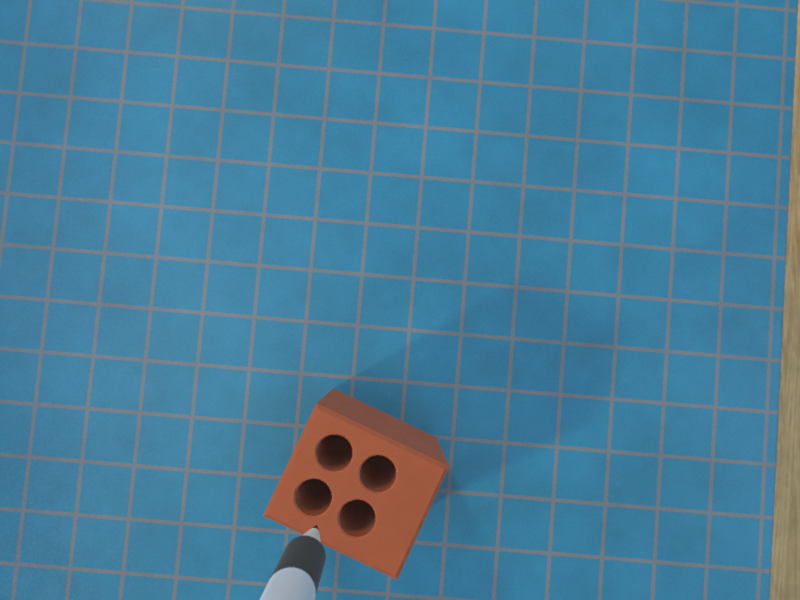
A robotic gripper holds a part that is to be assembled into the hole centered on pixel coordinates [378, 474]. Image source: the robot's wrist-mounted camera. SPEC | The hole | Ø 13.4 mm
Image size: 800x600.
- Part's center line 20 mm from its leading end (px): (306, 551)
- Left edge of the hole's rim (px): (359, 474)

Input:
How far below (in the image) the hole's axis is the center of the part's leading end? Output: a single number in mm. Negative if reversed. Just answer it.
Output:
5.8

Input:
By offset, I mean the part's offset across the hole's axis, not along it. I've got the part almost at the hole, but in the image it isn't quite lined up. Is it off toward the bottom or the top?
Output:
bottom
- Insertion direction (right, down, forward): [-0.01, 0.05, 1.00]
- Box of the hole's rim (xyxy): [359, 455, 396, 492]

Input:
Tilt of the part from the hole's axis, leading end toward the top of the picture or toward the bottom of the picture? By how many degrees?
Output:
0°
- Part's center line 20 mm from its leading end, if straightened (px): (306, 551)
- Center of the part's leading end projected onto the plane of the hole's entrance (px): (330, 490)
